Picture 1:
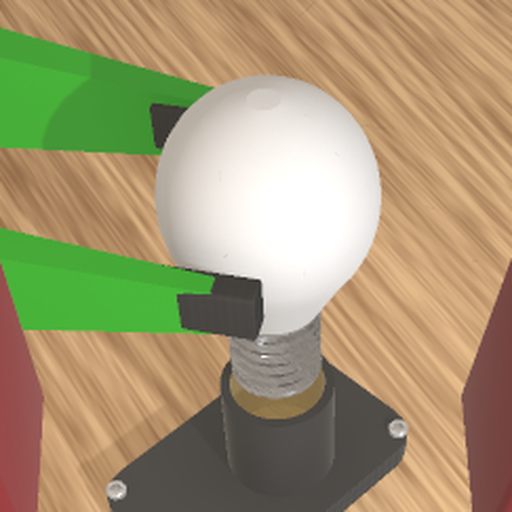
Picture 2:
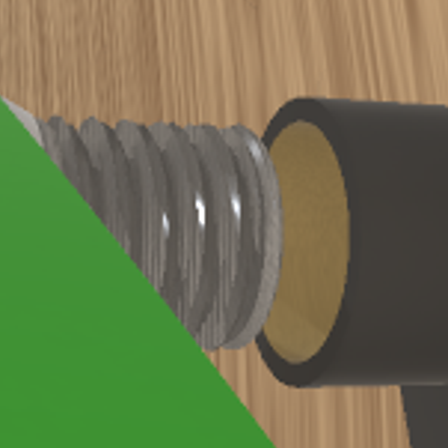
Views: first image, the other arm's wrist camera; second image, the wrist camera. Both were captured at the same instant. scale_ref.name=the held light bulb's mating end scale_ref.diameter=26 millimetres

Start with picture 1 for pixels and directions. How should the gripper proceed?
It's lined up and straight, so slide it straight in.
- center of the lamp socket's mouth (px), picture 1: (277, 381)
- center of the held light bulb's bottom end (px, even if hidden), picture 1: (276, 366)
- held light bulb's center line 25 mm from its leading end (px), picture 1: (273, 300)
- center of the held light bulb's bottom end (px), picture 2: (241, 238)
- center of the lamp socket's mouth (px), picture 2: (295, 242)
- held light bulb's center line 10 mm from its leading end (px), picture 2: (159, 236)
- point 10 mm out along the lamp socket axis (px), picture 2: (216, 240)
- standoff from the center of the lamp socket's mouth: 7 mm
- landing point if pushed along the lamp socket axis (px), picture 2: (296, 239)
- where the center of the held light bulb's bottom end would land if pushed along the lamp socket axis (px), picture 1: (277, 382)
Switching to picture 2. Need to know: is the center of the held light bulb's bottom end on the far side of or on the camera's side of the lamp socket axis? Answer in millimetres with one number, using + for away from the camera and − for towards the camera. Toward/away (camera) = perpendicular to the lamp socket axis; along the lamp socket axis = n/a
0
